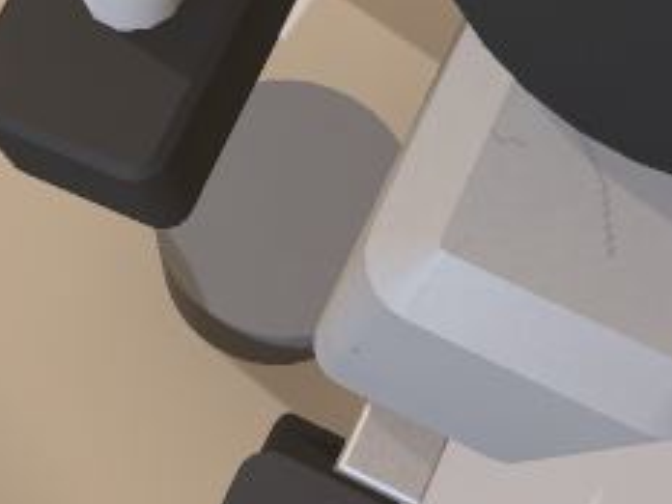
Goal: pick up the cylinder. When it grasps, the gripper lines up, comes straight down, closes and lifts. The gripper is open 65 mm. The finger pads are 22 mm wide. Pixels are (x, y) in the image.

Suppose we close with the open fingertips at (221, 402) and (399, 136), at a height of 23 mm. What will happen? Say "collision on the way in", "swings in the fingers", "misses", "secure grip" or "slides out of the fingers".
secure grip
